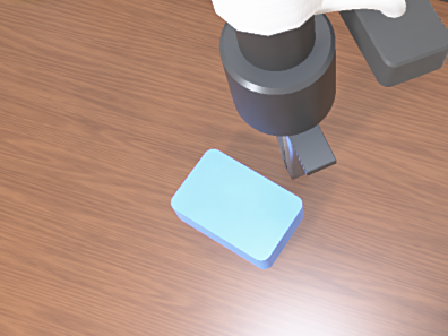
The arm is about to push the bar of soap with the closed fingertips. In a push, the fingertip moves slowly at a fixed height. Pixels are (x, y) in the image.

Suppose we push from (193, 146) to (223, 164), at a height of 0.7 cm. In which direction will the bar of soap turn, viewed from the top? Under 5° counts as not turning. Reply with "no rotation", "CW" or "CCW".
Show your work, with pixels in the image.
In the image, it goes mostly right.
The center of mass is at (238, 208).
The push's line passes above the center of mass.
Pushing right, above the center of mass, turns it clockwise.
Answer: CW
